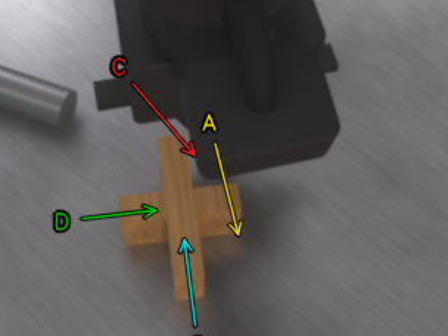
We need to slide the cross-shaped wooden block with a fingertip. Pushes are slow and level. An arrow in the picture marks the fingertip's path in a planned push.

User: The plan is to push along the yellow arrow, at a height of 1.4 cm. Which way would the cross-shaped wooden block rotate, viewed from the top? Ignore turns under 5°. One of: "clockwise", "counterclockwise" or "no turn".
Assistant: clockwise
